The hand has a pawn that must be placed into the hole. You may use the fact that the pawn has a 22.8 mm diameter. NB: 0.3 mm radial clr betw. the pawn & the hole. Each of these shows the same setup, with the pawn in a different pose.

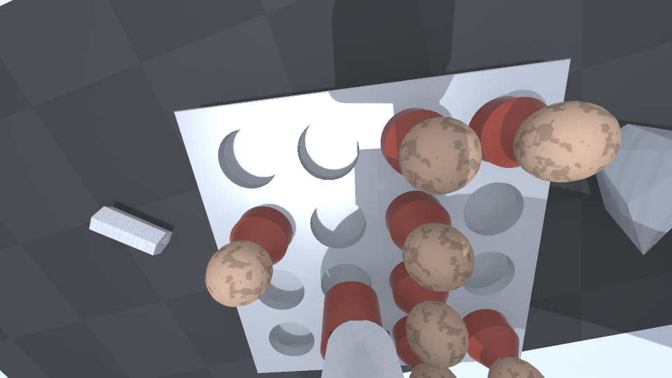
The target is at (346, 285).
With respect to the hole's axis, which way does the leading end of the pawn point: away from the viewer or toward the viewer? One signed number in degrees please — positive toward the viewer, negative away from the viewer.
4

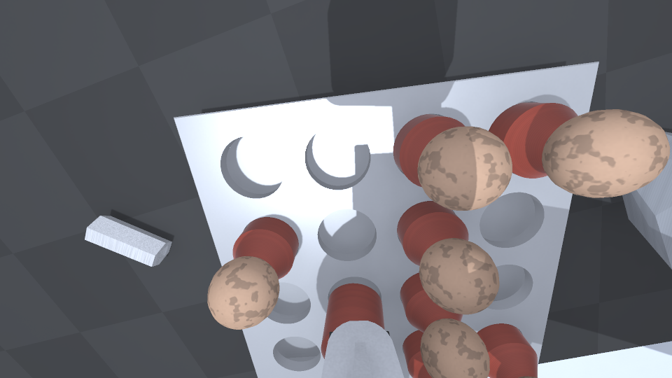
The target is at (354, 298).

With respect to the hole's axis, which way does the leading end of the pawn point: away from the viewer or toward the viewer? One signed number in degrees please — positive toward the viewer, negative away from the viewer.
1

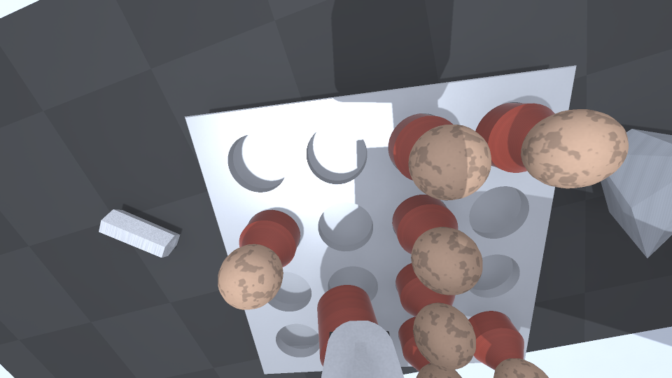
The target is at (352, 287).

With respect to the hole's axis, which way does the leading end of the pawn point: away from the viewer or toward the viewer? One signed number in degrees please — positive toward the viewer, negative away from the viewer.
0

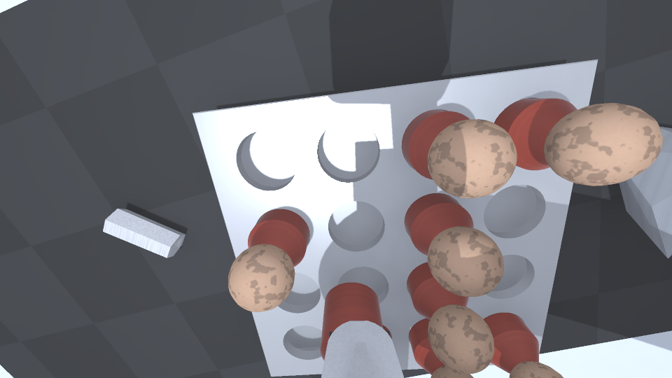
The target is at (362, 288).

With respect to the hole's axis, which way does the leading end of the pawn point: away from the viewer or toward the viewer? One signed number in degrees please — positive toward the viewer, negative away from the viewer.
3

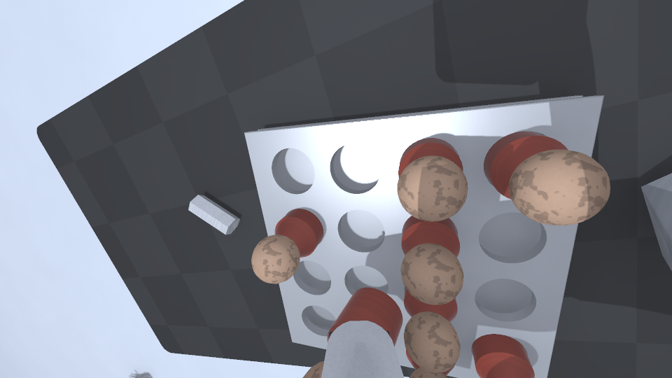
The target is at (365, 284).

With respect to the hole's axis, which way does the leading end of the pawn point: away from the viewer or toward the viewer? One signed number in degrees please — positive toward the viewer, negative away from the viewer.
-1

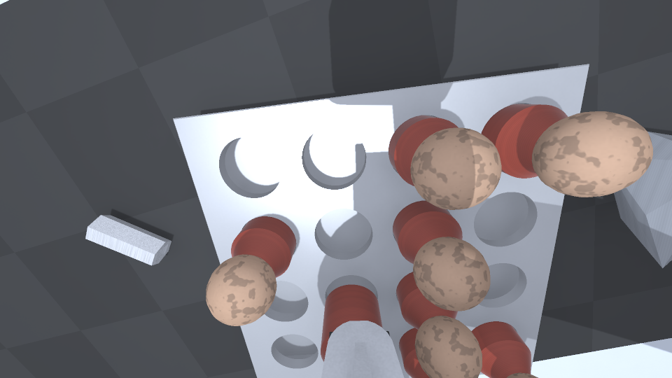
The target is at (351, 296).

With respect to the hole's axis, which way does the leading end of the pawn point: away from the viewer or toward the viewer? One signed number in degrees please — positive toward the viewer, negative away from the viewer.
0

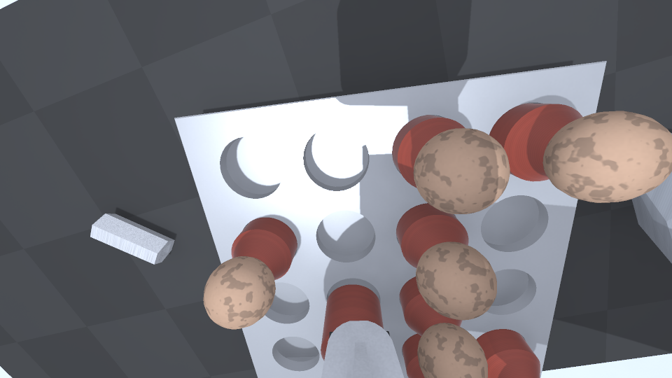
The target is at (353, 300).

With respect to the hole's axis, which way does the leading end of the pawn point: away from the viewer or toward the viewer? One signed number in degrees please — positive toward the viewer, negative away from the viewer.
0

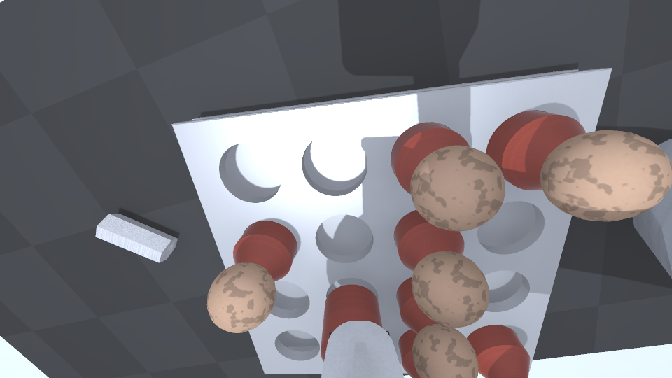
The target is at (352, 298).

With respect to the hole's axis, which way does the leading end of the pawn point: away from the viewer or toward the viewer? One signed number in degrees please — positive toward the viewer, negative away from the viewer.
-4
